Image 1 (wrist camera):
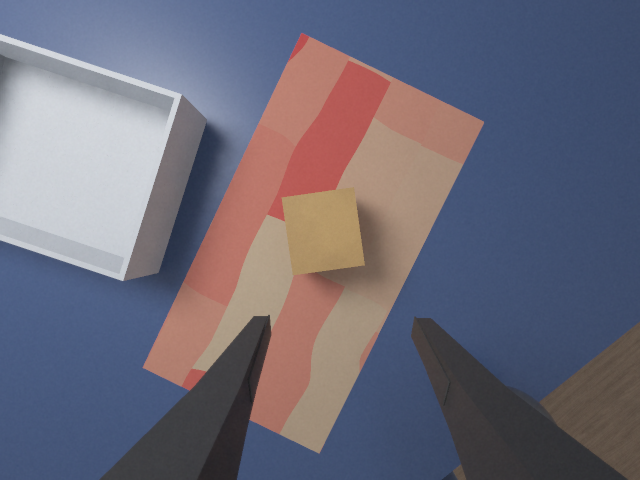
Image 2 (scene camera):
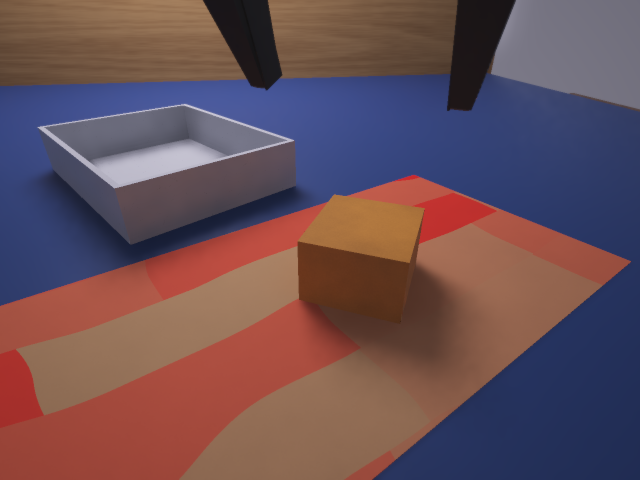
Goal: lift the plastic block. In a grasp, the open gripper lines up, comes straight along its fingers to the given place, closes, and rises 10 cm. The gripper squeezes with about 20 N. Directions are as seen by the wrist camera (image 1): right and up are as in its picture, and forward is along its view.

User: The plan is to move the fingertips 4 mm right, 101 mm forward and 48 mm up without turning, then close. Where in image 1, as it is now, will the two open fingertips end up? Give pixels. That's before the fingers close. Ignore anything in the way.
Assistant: [297, 234] and [376, 235]

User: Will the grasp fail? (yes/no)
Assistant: yes

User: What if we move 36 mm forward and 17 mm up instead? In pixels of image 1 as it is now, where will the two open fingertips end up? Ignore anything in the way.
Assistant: [281, 280] and [392, 281]

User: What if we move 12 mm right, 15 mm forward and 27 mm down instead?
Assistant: [296, 364] and [423, 365]

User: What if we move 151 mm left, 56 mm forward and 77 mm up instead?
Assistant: [80, 194] and [177, 194]

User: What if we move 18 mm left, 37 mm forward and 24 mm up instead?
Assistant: [254, 269] and [364, 270]
